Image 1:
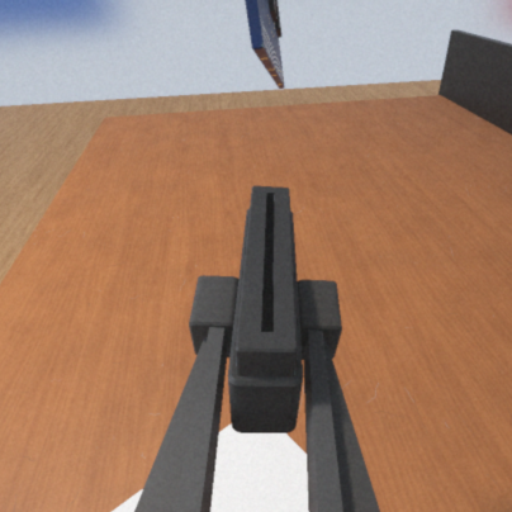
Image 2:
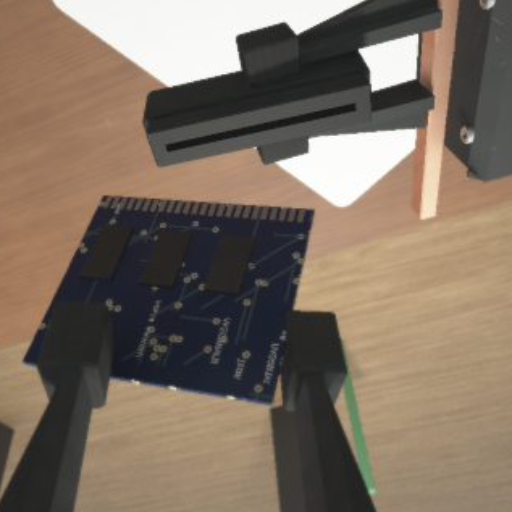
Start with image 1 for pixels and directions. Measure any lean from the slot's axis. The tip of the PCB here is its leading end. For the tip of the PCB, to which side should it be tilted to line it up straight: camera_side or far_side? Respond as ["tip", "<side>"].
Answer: ["tip", "far_side"]
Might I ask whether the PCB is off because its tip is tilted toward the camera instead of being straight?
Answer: Yes
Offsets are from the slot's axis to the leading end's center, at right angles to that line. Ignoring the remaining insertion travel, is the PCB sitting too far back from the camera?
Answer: Yes.
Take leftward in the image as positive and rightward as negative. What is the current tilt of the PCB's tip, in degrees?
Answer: -11°
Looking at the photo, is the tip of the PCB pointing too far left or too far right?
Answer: It's pointing too far right.
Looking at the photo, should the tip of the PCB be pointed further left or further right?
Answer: It should be pointed further left.
